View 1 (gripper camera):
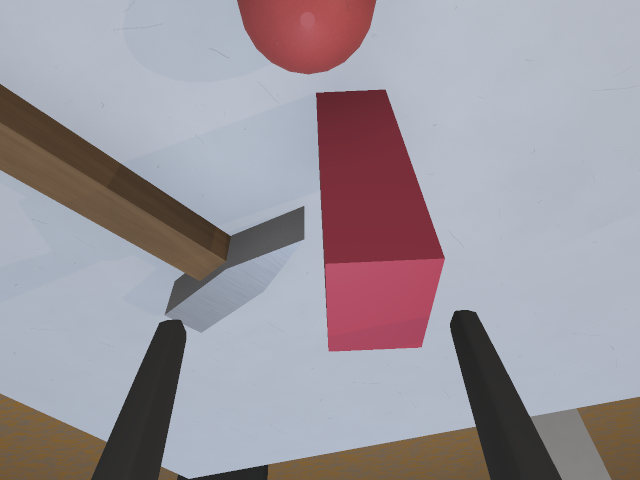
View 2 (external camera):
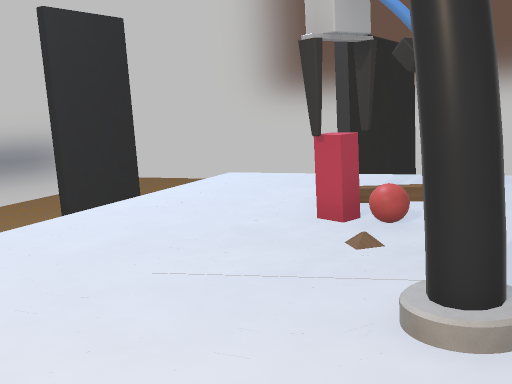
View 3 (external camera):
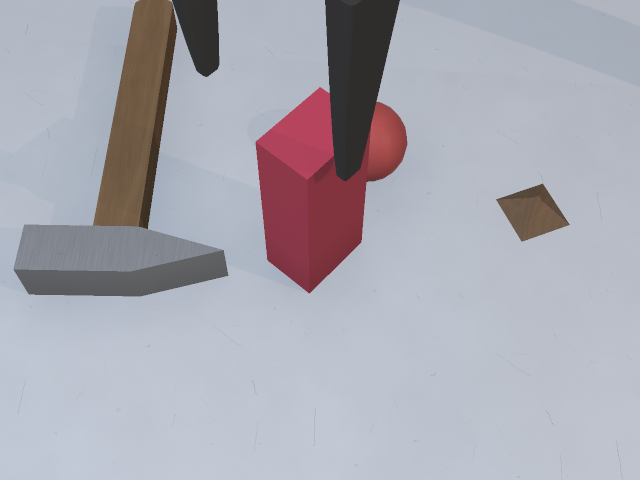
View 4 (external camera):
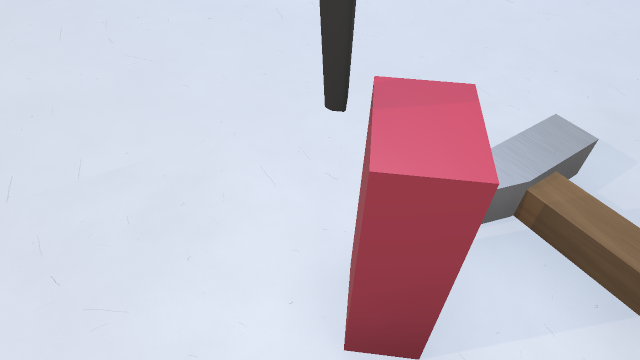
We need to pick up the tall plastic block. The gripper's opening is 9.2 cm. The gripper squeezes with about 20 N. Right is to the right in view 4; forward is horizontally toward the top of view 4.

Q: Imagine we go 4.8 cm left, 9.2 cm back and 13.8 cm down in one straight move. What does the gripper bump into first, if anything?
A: The ball
